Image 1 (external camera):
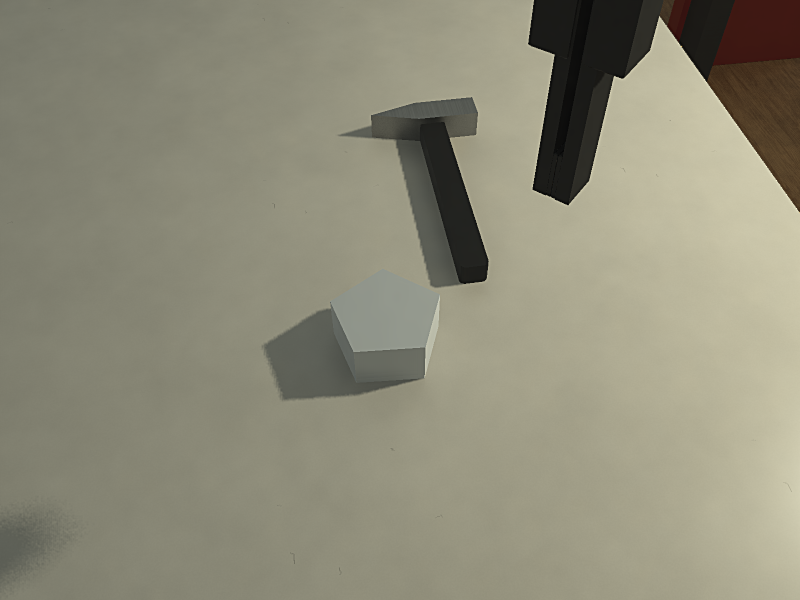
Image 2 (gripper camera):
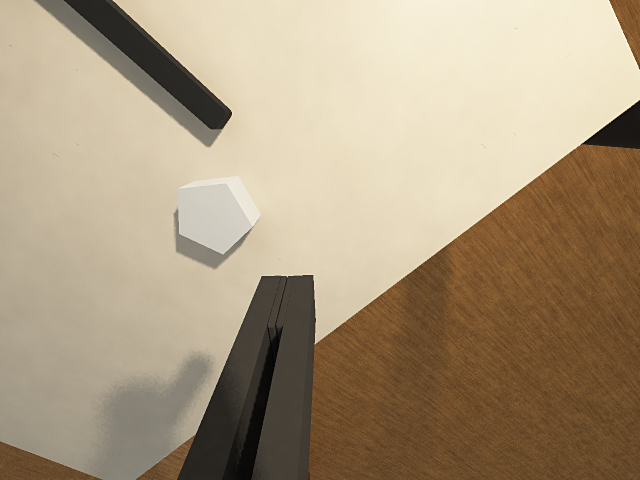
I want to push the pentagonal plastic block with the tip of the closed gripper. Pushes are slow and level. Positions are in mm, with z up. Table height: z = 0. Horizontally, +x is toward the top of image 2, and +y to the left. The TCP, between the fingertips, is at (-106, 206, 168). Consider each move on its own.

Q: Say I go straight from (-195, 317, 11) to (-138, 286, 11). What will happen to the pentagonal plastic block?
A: It slides, and turns counterclockwise by about 35° (seen from above).

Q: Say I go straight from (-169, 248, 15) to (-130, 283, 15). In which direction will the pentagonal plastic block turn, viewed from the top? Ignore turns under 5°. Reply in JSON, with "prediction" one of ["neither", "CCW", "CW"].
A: {"prediction": "CCW"}

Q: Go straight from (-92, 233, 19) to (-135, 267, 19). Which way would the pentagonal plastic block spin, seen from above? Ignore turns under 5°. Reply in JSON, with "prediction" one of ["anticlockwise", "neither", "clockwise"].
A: {"prediction": "clockwise"}

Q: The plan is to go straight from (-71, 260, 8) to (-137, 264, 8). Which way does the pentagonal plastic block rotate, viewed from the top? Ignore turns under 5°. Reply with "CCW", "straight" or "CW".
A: CW

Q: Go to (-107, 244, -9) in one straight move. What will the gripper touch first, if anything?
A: The table

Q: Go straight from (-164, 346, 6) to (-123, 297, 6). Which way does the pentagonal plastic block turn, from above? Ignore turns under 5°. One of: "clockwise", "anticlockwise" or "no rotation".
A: clockwise

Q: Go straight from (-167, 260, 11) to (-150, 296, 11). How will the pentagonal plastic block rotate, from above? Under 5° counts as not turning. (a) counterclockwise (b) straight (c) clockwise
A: c
